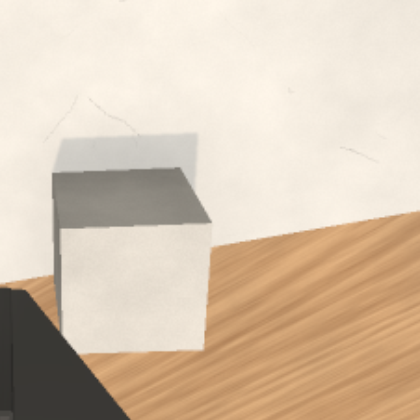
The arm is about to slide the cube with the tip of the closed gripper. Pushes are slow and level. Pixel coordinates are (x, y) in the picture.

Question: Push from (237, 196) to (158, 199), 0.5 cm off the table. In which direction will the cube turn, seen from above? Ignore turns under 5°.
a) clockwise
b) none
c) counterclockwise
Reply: c
